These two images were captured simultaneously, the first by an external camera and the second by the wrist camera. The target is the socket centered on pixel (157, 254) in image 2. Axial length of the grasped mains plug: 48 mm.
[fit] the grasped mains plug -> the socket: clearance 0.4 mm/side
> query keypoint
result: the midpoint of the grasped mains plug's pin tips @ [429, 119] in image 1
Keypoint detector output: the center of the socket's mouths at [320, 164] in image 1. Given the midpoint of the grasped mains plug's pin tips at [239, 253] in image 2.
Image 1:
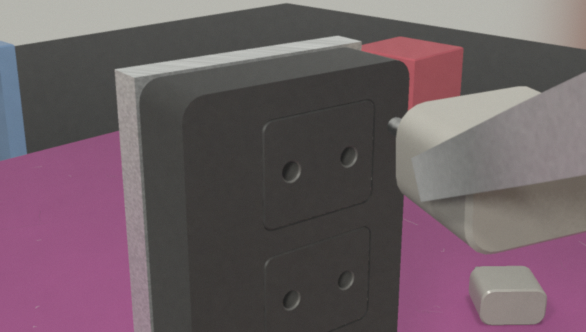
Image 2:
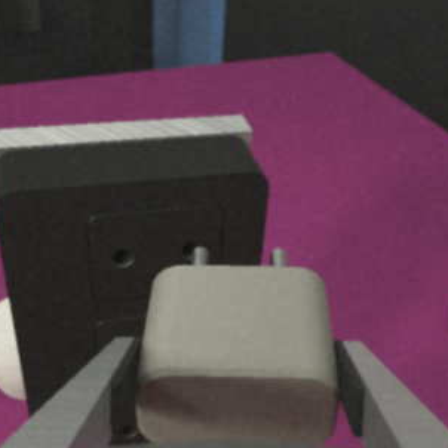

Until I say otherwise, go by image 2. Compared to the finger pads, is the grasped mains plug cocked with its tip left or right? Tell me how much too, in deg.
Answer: 0°
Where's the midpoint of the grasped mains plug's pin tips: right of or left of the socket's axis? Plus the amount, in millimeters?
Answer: right, 19.8 mm
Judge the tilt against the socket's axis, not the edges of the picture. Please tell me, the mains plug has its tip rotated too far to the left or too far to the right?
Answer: Too far to the right.
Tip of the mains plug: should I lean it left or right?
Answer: Left.
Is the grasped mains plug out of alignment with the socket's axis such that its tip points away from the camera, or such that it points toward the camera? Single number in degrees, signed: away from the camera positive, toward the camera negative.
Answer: +4
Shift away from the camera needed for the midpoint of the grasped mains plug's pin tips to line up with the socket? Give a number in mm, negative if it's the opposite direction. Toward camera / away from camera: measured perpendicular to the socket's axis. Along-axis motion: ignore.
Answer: +8.7
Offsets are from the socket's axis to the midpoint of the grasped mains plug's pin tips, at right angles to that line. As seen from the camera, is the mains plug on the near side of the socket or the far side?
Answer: near
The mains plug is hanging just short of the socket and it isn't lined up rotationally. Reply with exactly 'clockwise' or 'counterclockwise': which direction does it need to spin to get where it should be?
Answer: clockwise
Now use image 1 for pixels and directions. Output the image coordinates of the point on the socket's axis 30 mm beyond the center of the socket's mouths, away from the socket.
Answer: [402, 199]
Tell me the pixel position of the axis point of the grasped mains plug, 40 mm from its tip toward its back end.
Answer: [527, 175]
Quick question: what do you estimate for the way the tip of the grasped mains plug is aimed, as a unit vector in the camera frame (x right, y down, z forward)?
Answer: [-0.35, -0.33, 0.88]
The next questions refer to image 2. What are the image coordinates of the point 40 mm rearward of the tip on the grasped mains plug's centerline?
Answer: [237, 380]
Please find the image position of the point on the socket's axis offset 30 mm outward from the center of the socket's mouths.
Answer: [179, 329]
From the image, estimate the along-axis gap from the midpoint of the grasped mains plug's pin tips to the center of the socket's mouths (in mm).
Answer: 21.8 mm
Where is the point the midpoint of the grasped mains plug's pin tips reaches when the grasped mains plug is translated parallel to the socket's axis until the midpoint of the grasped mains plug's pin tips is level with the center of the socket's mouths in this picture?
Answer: [217, 205]
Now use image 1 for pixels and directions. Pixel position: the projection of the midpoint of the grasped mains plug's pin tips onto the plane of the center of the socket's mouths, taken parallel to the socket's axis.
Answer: [369, 100]
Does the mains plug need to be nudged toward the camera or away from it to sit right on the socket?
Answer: Toward it
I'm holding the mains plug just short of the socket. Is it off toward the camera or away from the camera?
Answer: It's off away from the camera.
